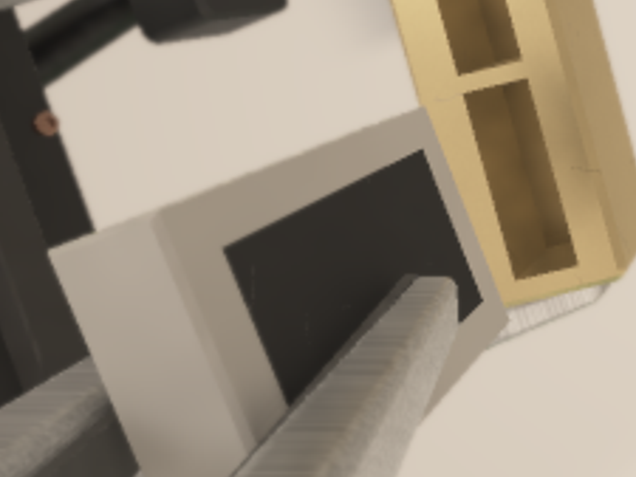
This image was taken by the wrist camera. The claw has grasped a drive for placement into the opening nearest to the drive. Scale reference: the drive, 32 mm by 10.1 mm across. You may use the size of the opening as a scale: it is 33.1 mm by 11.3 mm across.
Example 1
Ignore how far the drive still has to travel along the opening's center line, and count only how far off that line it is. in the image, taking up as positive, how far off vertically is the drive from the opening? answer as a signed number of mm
+1 mm
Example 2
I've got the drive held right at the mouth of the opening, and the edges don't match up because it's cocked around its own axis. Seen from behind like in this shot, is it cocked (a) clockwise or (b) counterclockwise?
b
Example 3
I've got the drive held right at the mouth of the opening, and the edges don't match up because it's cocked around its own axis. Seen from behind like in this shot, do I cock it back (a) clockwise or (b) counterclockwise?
a
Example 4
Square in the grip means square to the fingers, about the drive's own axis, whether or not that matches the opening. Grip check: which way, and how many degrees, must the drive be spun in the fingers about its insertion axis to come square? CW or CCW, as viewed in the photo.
CW 21°
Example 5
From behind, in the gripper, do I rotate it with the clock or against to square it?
with
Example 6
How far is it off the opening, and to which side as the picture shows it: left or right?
2 mm to the left
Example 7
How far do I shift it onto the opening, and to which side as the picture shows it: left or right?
2 mm to the right
